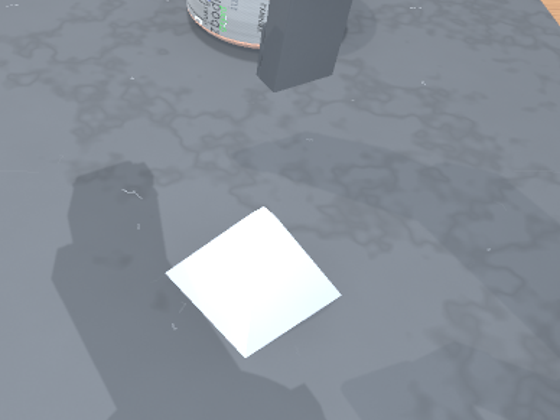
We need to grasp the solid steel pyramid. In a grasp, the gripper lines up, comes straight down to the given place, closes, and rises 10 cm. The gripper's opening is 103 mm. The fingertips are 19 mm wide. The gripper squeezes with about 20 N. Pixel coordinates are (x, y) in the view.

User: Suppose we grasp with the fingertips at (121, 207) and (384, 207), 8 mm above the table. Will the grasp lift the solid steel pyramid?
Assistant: No.
